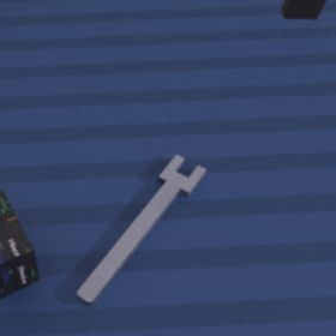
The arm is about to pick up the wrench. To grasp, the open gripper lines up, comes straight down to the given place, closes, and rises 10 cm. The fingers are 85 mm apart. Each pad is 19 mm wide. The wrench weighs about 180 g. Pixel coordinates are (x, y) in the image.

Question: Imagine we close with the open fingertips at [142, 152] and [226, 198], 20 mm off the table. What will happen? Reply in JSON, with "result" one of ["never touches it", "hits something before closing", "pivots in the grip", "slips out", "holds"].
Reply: {"result": "never touches it"}
